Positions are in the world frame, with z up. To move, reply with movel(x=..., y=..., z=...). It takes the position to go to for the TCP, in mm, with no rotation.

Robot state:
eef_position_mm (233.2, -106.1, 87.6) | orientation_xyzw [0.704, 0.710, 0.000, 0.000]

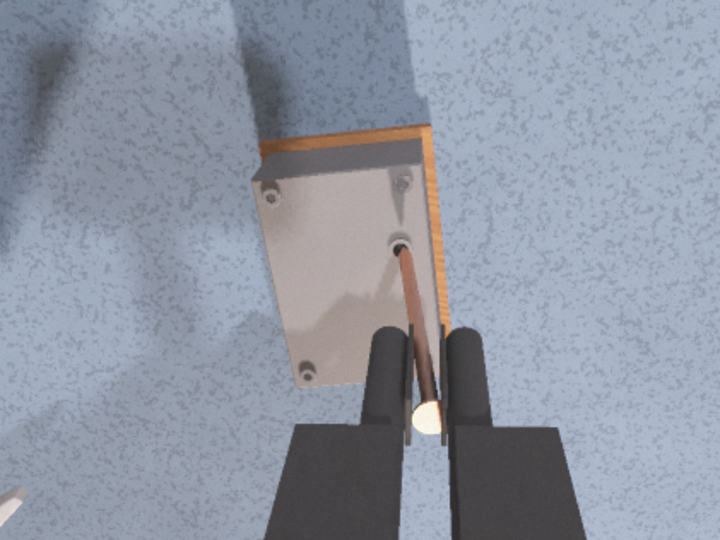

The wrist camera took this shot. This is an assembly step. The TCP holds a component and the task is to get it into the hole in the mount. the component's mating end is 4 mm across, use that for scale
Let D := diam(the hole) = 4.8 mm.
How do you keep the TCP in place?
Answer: movel(x=233.2, y=-106.1, z=87.6)
